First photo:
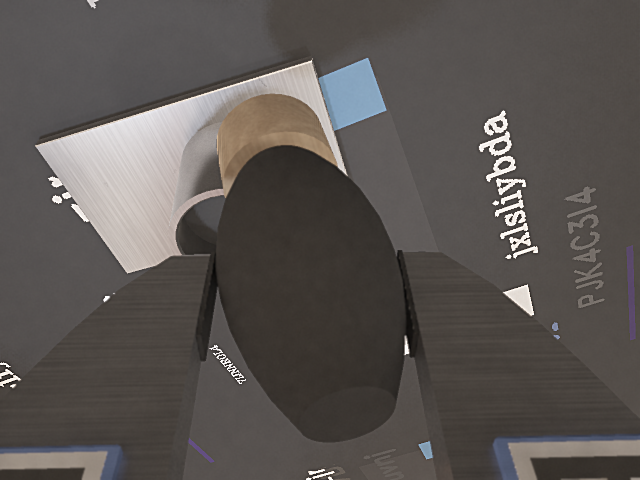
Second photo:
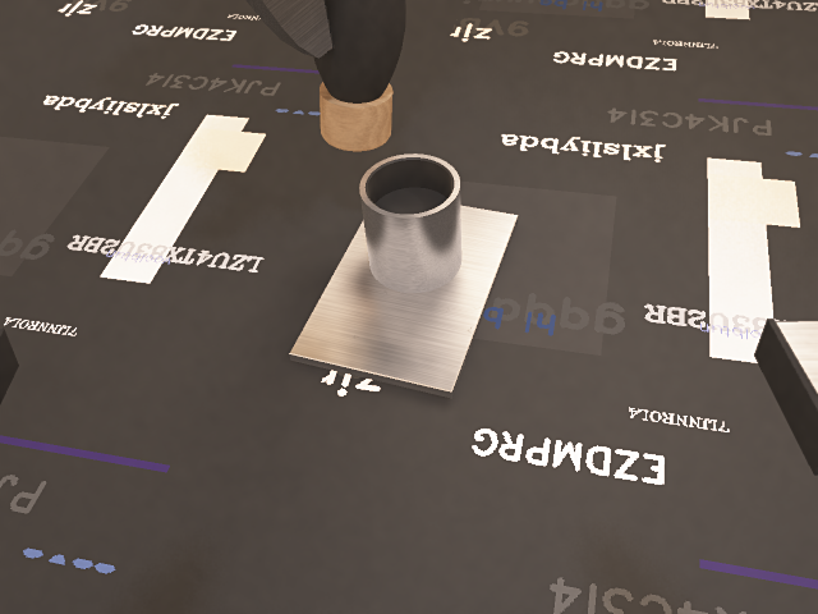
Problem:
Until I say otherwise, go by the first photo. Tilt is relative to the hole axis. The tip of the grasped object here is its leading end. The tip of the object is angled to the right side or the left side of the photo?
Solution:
It is angled to the left side.
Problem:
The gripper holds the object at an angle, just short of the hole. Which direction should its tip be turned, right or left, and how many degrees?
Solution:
Right, 7.7 degrees
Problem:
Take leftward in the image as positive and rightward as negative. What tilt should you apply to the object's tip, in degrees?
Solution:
-7.7°
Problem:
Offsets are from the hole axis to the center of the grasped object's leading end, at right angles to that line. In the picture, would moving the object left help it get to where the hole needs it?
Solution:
Yes
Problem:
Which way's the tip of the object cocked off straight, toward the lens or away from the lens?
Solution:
Toward
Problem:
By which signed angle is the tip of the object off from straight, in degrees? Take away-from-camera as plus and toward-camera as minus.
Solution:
-1.5°
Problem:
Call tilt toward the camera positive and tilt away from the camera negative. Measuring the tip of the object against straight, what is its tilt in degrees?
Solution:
+1.5°
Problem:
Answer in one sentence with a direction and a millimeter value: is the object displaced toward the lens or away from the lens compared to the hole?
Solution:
It is displaced 23.5 mm toward the lens.
